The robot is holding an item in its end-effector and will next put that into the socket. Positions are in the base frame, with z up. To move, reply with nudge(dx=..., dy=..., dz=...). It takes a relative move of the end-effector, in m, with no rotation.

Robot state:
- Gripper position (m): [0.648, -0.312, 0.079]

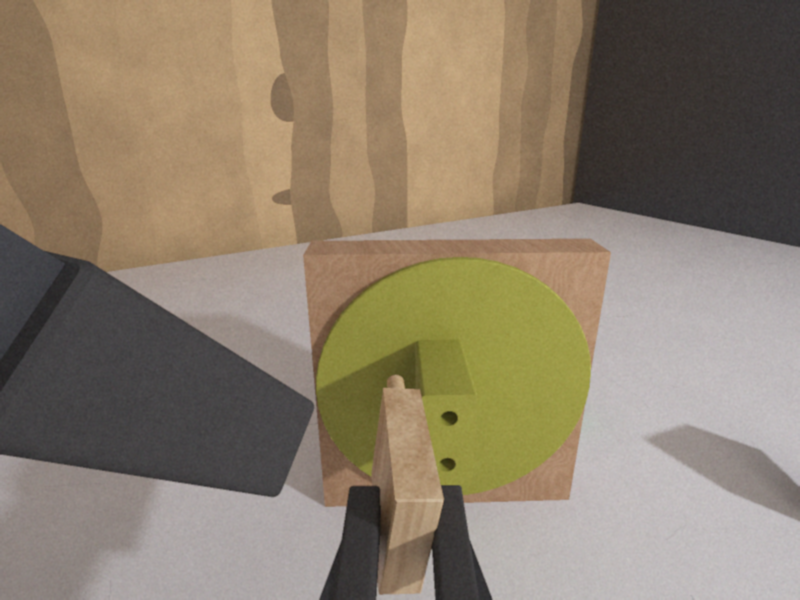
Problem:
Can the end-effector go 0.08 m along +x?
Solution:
nudge(dx=0.080, dy=0.000, dz=0.000)
